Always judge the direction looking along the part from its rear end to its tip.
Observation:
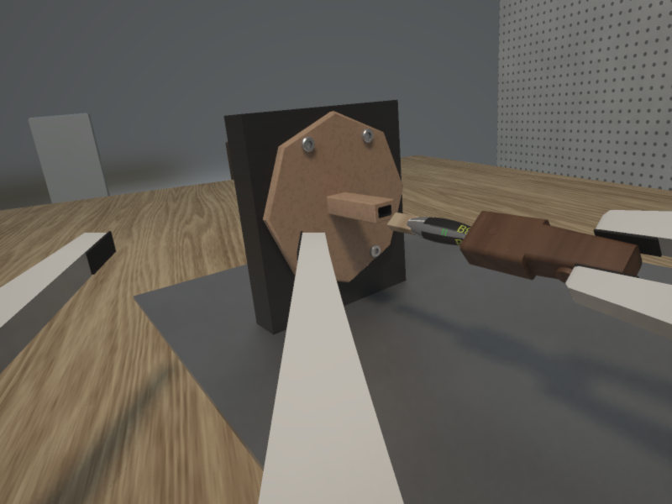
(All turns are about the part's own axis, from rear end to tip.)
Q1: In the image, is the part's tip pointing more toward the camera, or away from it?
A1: away
